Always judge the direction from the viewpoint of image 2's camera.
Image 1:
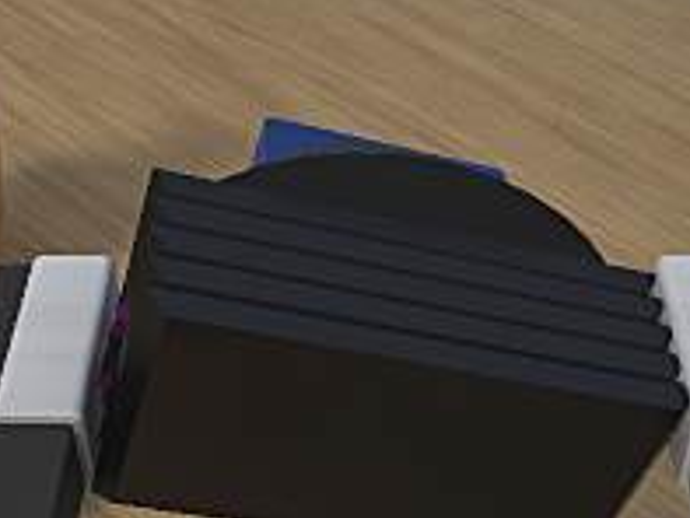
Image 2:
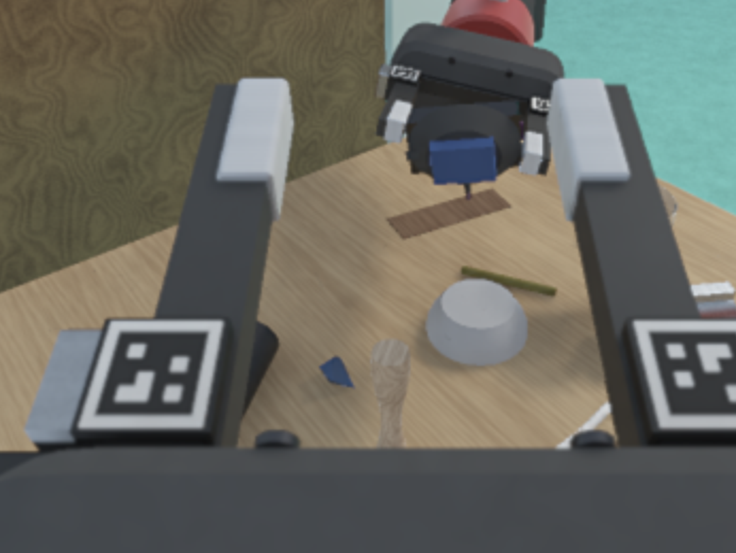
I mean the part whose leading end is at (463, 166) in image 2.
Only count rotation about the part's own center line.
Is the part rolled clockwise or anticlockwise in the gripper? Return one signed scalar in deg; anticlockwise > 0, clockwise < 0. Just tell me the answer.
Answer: 18

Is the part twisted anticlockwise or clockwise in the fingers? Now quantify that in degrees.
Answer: anticlockwise, 18 degrees

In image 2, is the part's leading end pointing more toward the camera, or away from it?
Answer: toward
